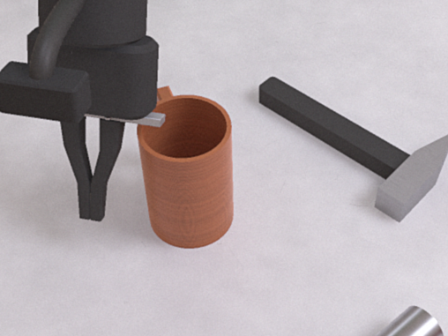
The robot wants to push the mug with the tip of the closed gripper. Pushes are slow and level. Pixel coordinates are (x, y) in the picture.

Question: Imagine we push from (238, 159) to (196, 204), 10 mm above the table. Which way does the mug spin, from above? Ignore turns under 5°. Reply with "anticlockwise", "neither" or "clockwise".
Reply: clockwise
